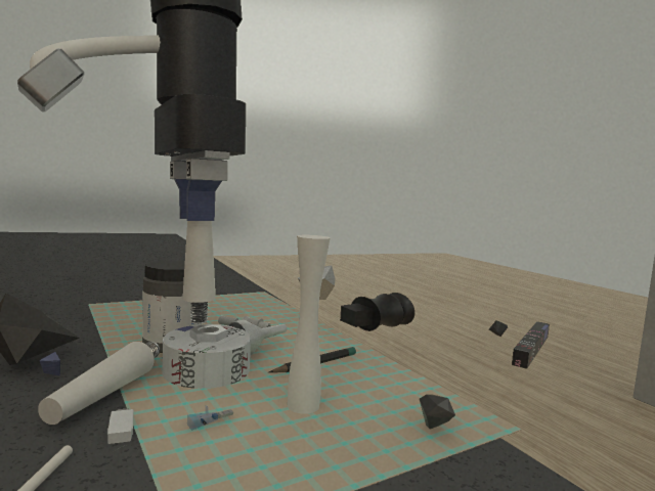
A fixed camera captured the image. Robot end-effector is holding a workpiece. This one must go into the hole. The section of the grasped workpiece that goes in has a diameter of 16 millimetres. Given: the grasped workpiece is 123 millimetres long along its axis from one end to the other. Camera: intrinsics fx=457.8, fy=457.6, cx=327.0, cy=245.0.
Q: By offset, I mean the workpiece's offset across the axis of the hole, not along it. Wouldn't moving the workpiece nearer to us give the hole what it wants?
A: Yes
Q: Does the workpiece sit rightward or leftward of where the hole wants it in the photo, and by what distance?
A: Leftward, 9 mm
